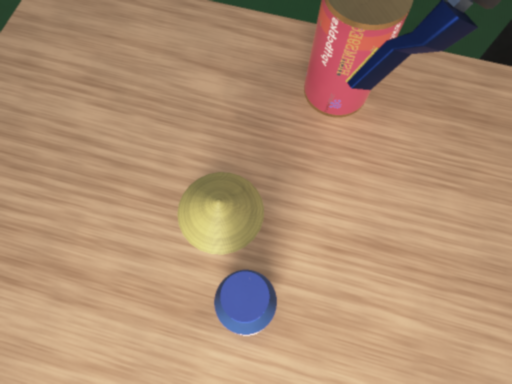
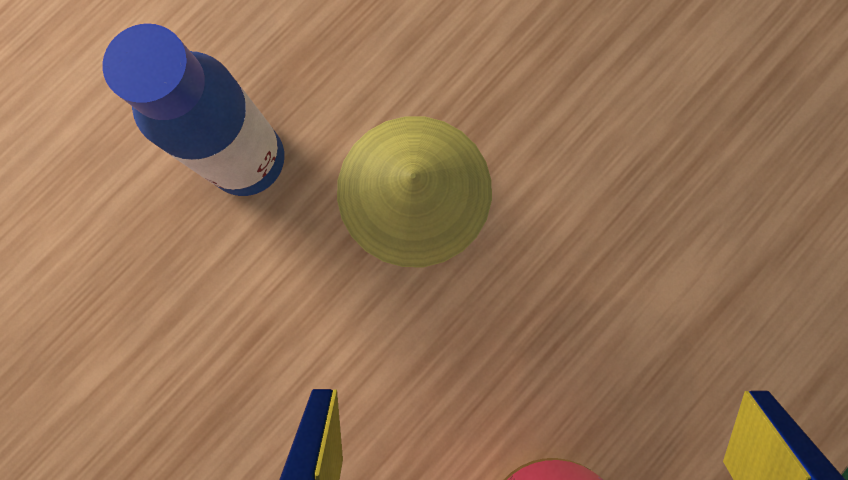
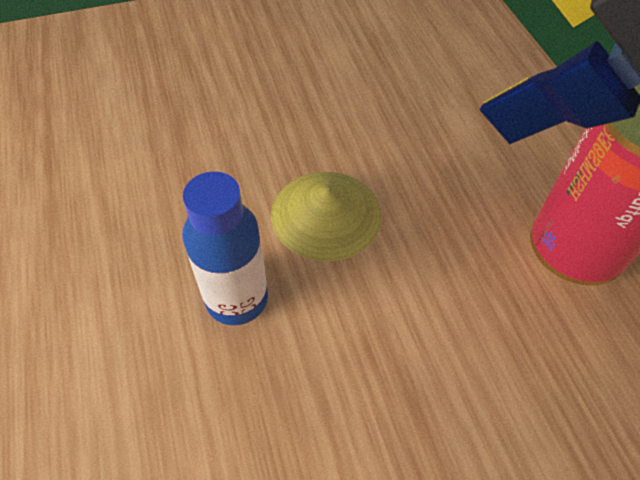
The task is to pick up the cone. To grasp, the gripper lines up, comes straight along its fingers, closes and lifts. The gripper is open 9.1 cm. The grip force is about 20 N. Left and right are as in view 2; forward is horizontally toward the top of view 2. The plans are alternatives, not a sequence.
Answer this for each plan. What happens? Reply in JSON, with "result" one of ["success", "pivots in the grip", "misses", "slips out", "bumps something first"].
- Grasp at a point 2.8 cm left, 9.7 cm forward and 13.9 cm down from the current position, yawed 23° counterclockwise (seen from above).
{"result": "slips out"}
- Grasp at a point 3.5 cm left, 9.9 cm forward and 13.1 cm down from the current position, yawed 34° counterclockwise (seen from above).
{"result": "slips out"}
